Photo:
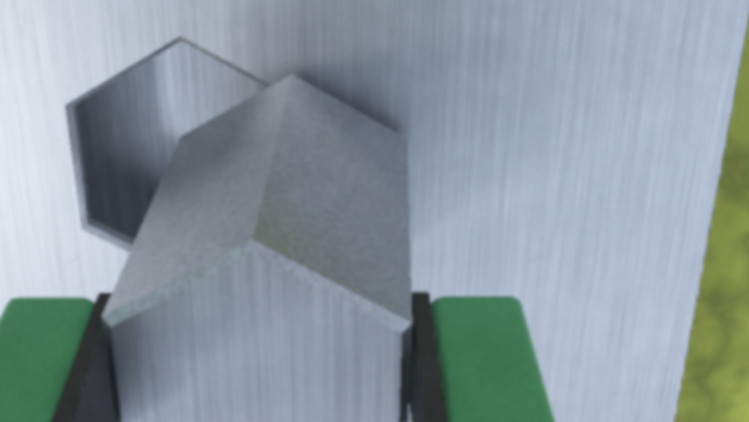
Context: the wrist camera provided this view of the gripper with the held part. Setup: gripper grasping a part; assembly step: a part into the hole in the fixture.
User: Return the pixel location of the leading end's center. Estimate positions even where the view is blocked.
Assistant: (295, 194)

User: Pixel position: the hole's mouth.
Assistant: (190, 168)

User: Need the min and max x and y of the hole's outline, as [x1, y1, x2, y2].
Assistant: [73, 51, 302, 273]

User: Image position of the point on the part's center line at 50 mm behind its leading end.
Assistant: (265, 361)

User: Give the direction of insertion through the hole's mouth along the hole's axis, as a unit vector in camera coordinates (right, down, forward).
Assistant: [0.01, -0.50, 0.86]

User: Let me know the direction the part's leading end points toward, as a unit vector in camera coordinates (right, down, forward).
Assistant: [0.05, -0.50, 0.86]

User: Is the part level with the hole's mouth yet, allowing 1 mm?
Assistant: Yes

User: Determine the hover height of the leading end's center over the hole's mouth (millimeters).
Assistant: 1 mm

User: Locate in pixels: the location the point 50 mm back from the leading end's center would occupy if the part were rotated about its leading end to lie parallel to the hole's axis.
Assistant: (283, 361)

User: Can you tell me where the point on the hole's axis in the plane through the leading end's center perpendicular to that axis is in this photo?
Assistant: (189, 170)

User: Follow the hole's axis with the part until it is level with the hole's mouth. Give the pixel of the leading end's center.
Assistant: (295, 191)

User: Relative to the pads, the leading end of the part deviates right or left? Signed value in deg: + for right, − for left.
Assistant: 3

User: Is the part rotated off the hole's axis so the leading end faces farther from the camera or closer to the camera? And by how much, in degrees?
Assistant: Closer, 1 degree

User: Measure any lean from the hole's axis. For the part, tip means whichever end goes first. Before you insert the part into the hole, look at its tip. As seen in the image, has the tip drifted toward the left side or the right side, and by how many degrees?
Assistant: The right side, 3 degrees

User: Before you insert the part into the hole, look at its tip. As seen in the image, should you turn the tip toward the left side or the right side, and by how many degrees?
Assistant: The left side, 3 degrees

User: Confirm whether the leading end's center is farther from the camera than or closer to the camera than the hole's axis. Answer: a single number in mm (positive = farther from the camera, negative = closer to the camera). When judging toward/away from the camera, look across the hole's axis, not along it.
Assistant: 1

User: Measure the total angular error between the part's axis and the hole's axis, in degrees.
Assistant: 3 degrees
